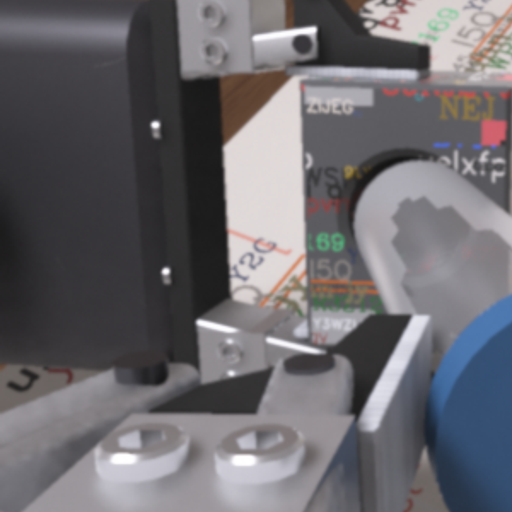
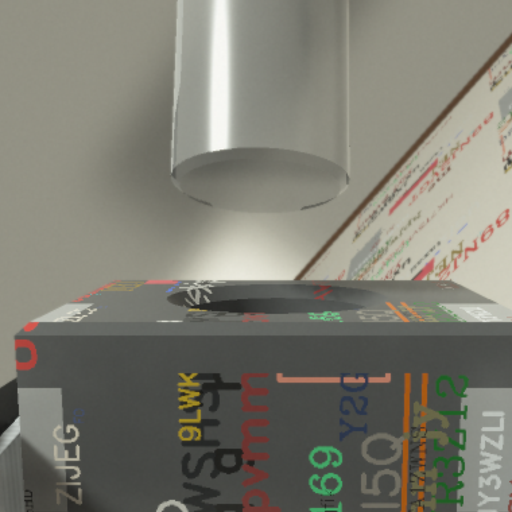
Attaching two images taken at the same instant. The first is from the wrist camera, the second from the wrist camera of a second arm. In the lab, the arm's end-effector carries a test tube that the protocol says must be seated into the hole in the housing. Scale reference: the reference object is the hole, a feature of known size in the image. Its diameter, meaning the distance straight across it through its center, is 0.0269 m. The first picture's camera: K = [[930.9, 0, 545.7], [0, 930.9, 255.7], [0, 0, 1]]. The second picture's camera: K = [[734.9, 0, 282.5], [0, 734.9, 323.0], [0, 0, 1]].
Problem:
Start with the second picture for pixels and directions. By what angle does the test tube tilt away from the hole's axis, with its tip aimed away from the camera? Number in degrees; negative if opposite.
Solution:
-18.7

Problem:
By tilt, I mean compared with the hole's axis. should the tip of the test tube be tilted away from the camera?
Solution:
yes

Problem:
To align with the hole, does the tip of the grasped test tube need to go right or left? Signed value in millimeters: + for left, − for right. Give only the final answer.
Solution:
-2.4

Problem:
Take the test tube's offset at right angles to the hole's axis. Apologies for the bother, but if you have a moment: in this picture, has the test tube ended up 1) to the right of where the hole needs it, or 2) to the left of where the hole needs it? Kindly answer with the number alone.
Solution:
2

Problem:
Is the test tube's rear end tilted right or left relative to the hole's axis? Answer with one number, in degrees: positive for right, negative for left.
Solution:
1.1

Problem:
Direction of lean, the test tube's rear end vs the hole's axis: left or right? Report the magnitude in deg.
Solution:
right, 1.1°

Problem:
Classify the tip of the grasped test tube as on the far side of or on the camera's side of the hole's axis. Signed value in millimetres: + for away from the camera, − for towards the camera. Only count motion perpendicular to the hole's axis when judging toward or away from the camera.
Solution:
4.8

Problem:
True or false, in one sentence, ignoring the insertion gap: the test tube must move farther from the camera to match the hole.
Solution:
False, it must not move farther from the camera.

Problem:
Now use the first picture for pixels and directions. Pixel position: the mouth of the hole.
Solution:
(407, 219)

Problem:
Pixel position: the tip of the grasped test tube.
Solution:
(418, 223)

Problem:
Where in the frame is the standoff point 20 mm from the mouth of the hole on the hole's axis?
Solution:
(390, 240)

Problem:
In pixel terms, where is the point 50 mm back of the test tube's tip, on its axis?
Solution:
(475, 297)

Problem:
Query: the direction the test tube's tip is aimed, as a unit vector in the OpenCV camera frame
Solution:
[-0.30, -0.25, 0.92]

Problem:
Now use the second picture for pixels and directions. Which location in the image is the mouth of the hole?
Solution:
(277, 296)

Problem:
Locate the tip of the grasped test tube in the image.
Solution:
(260, 188)

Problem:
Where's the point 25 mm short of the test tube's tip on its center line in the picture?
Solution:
(263, 28)

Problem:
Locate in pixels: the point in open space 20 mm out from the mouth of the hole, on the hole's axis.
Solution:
(277, 151)

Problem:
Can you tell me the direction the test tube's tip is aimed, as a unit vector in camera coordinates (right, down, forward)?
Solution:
[-0.01, 0.99, -0.16]

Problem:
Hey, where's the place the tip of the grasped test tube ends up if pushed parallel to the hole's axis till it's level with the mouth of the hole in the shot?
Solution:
(260, 292)

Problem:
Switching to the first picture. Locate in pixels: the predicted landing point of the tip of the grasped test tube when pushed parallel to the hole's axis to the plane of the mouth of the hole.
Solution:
(429, 208)

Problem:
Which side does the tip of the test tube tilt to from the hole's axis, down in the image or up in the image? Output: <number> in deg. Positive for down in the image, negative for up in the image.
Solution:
-1.3

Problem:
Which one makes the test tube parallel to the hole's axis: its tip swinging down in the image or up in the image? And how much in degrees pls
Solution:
down, 1.3°
